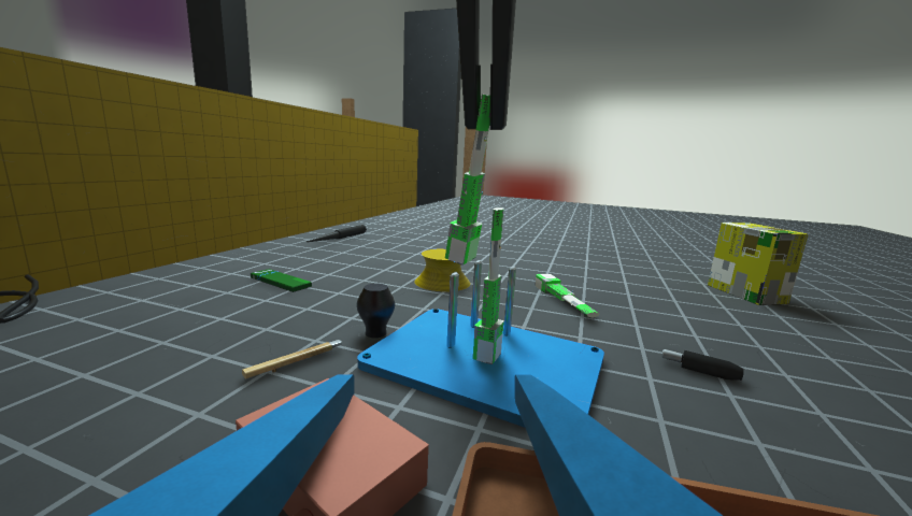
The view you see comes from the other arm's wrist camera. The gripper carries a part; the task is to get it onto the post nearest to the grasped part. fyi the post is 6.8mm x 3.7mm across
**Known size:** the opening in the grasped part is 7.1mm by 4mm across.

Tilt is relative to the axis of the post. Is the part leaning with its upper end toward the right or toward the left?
Its upper end is leaning toward the right.
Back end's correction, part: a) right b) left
b
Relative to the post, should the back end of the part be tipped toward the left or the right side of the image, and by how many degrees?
Toward the left side, 6 degrees
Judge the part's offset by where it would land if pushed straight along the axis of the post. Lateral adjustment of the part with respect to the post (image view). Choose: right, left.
Left
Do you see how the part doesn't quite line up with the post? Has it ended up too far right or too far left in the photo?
It's ended up too far right.
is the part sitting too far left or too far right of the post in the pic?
too far right
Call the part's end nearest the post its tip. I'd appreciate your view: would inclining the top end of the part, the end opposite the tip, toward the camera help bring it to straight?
No
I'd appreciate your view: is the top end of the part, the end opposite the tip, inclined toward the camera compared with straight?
Yes
